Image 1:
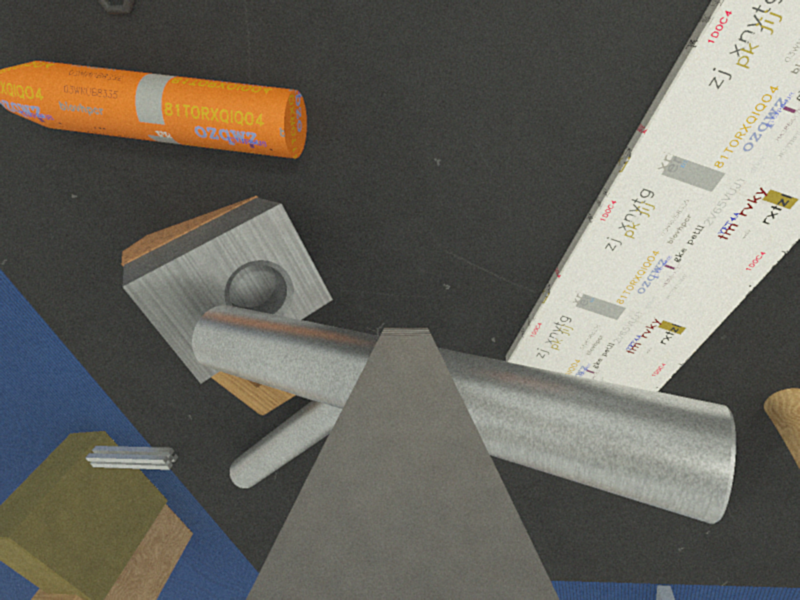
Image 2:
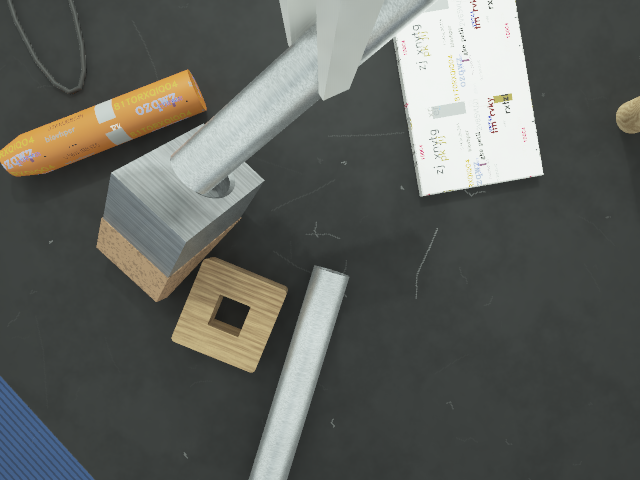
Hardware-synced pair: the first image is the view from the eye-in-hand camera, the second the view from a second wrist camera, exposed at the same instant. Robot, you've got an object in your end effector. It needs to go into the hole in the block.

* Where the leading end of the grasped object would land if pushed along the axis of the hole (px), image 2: [181, 195]
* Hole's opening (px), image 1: [260, 293]
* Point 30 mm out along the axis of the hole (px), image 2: [230, 134]
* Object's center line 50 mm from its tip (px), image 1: [348, 369]
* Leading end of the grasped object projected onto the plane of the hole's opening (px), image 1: [213, 321]
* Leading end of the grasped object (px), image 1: [221, 336]
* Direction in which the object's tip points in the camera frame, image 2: [-0.78, 0.54, 0.33]
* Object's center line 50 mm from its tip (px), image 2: [281, 93]
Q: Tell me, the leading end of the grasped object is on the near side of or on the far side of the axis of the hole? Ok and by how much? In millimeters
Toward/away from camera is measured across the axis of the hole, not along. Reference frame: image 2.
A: Near side, 17 mm
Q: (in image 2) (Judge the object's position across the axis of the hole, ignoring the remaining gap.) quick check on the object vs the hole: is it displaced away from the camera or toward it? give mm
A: toward the camera, 17 mm
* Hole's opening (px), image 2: [209, 176]
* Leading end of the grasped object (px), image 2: [190, 173]
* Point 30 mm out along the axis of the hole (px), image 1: [284, 317]
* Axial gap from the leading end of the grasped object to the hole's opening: 16 mm
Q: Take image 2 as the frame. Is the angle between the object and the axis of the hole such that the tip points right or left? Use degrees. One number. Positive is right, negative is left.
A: -21
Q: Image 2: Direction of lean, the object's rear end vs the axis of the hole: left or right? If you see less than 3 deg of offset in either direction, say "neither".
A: Right
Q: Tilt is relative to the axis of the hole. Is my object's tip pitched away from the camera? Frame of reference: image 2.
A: No.
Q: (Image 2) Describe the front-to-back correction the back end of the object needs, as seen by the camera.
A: Leaning toward the camera
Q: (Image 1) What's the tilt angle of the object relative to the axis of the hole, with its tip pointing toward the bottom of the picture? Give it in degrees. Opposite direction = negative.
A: 1
